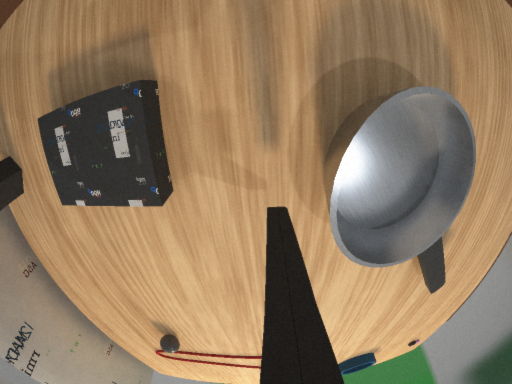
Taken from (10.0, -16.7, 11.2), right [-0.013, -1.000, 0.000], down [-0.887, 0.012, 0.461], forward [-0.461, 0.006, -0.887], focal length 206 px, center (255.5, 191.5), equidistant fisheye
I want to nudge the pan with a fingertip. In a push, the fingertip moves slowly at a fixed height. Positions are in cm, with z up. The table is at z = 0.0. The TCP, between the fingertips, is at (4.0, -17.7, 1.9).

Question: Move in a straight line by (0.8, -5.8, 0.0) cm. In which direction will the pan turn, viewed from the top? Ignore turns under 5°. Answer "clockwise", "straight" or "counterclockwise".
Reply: straight
